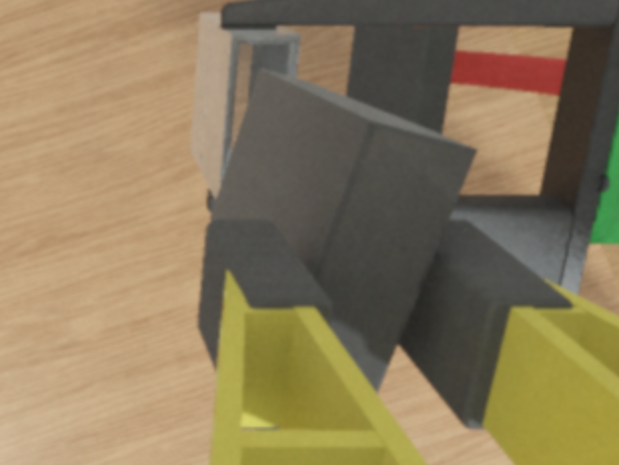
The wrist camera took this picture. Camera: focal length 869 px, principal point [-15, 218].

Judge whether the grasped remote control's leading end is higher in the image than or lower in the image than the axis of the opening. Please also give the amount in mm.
6.0 mm lower
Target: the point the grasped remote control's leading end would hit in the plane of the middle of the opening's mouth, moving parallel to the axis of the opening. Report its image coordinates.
[250, 143]
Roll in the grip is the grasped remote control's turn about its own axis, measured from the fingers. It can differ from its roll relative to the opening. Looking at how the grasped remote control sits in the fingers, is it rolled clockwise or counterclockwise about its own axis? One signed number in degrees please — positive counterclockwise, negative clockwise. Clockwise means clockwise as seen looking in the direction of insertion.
-15
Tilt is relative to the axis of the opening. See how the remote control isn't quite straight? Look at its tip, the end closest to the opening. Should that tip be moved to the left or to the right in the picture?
Left
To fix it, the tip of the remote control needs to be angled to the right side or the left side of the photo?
It needs to be angled to the left side.
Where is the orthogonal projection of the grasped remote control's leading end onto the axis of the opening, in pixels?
[264, 129]
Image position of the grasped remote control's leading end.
[256, 150]
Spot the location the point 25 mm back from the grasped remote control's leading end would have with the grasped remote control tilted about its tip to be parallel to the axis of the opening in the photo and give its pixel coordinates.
[276, 175]
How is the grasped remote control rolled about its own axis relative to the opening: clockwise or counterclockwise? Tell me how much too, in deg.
14 deg clockwise
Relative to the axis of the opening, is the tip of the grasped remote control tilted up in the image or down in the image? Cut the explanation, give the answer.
down
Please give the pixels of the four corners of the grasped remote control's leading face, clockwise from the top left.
[261, 71], [302, 82], [252, 227], [212, 215]
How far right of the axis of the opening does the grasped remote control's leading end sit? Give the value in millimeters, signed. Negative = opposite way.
-1.6
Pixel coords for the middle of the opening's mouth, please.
[258, 122]
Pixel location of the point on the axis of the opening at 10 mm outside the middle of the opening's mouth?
[265, 130]
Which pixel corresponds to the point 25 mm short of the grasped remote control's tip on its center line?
[266, 165]
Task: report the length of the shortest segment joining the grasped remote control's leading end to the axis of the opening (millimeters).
6.2
